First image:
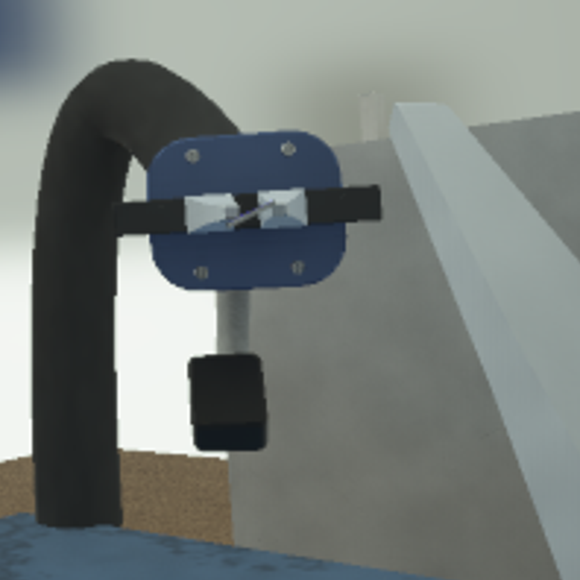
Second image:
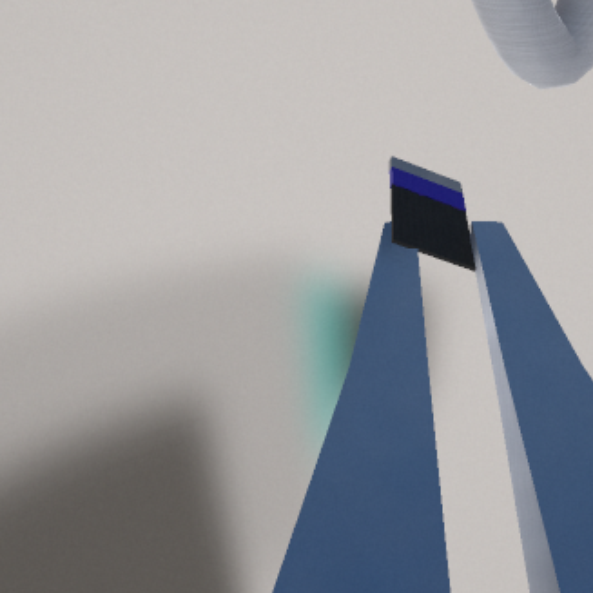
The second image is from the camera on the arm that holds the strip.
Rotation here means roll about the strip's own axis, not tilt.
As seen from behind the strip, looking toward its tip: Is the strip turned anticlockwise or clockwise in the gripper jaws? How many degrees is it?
clockwise, 23.2 degrees
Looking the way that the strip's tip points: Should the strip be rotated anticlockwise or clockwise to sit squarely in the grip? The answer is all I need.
anticlockwise
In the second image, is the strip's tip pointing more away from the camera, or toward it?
away
